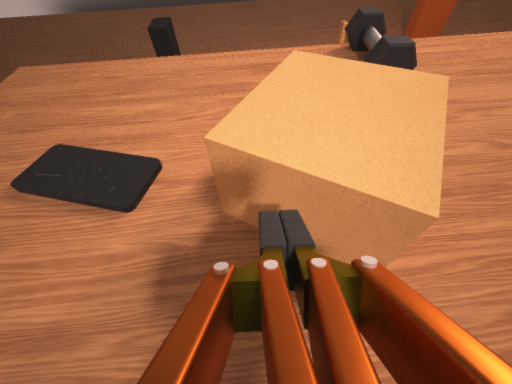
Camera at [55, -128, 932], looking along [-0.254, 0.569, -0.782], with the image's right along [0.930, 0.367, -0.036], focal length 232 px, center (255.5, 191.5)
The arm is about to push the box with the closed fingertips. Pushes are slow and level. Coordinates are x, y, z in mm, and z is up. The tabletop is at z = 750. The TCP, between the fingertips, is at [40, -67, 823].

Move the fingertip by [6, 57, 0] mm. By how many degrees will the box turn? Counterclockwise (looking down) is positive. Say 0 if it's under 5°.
0
